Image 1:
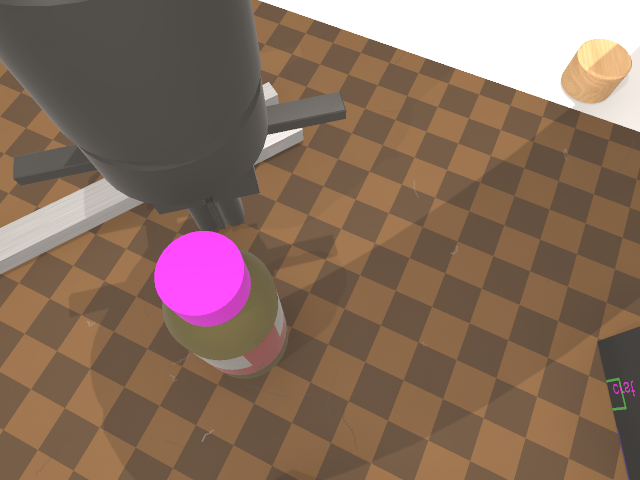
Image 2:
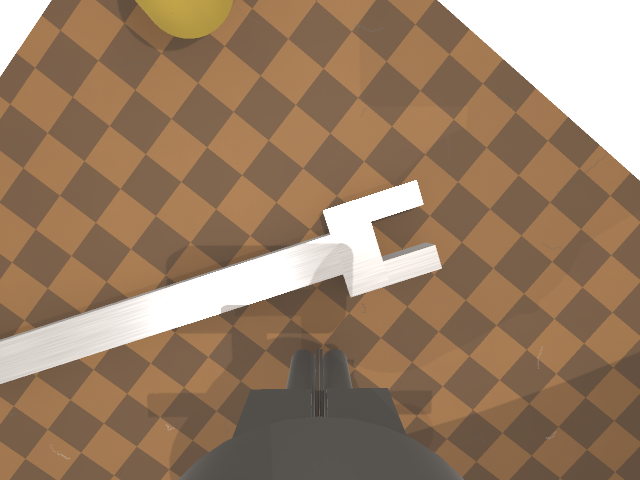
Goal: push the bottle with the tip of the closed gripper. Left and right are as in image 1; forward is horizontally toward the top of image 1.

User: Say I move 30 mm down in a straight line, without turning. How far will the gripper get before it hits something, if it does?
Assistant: About 13 mm
